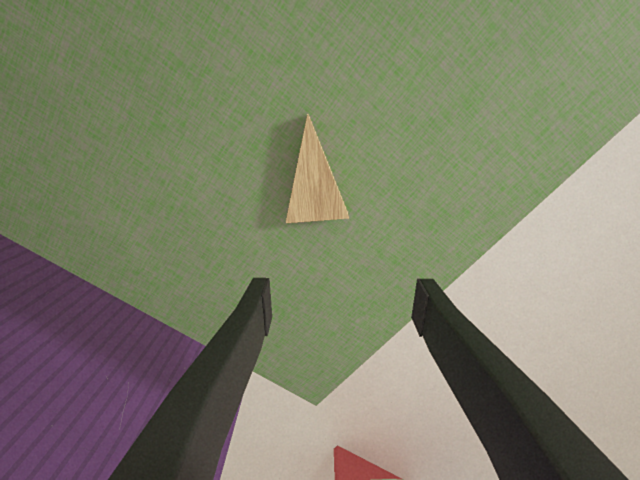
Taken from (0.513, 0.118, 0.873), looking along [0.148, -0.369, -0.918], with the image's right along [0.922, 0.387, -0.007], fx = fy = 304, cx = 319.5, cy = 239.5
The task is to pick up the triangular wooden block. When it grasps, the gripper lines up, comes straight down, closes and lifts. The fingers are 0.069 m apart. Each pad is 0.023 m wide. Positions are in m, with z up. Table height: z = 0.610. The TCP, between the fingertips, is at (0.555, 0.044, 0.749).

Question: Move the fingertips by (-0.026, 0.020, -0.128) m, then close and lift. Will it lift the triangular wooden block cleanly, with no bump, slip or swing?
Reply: Yes.

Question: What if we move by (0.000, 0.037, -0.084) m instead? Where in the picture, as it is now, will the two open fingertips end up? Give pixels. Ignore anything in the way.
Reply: (307, 186) and (407, 187)

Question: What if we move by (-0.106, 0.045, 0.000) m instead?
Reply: (46, 113) and (228, 113)

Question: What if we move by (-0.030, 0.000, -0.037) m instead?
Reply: (231, 244) and (350, 245)

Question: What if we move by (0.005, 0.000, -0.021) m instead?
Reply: (285, 278) and (411, 279)

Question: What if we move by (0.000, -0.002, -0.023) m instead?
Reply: (276, 277) and (400, 277)

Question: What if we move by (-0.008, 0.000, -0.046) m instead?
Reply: (270, 251) and (381, 251)

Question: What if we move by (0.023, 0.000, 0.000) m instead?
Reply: (315, 313) and (455, 313)

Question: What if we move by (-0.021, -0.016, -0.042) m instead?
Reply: (241, 268) and (352, 268)
